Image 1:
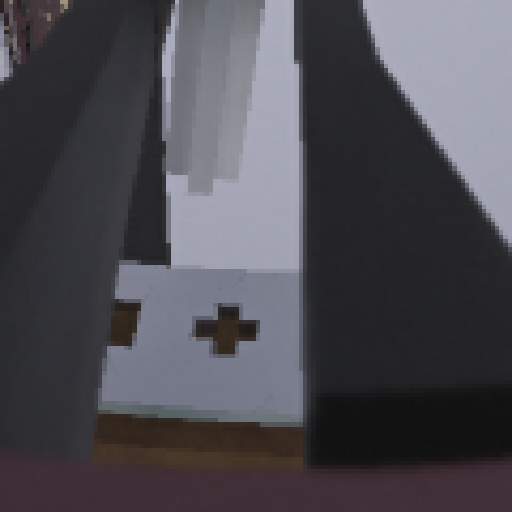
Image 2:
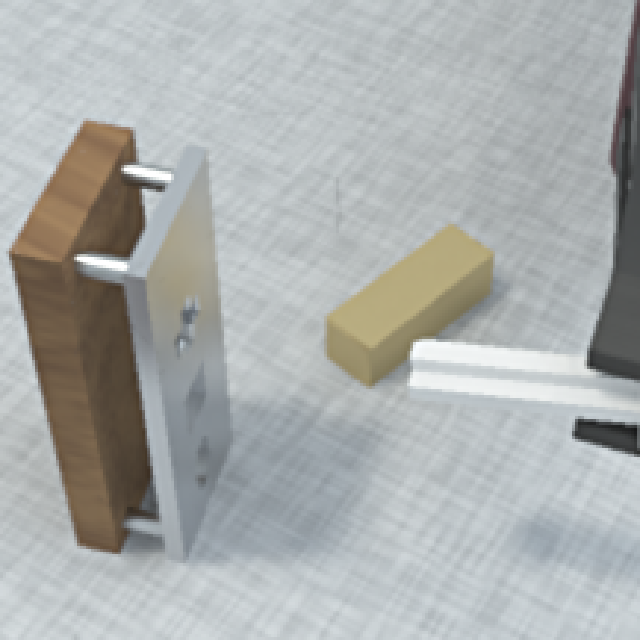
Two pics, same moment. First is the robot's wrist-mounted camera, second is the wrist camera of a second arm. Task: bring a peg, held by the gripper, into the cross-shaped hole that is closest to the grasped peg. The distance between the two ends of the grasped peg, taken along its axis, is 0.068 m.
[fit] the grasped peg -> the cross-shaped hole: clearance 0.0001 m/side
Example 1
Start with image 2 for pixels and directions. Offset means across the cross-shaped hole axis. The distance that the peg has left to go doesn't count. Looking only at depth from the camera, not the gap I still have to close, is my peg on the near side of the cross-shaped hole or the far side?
It's on the far side.

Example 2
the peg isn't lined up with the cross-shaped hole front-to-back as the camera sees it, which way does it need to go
forward, toward the camera

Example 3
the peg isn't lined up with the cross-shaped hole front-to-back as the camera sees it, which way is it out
back, away from the camera

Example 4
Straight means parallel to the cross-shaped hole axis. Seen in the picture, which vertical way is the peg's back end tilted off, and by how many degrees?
Up, 5°

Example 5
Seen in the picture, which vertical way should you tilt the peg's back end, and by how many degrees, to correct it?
Down, 5°

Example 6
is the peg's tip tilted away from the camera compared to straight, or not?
yes
